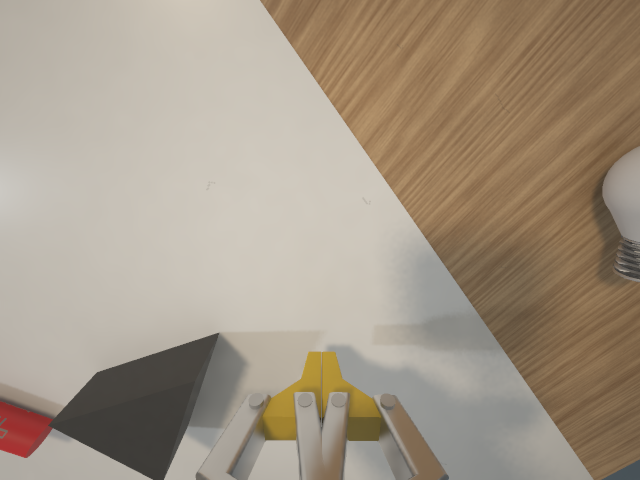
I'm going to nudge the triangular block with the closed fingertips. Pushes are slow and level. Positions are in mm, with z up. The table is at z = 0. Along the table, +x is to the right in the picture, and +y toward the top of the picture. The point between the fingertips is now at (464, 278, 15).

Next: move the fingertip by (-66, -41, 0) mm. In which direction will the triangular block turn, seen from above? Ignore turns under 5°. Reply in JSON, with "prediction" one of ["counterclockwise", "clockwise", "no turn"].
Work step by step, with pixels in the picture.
The push goes from (321, 362) to (174, 431).
In the picture, it goes mostly left.
The center of mass is at (152, 404). Projected to the push's height, it's at (149, 408).
The push's line passes below the center of mass.
Pushing left, below the center of mass, turns it clockwise.
Answer: {"prediction": "clockwise"}

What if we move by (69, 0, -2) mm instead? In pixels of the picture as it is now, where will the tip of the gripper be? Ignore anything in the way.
(496, 360)

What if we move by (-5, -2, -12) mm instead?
(309, 344)

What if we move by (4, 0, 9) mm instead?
(333, 381)

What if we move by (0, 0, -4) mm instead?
(321, 354)

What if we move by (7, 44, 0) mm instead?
(341, 261)
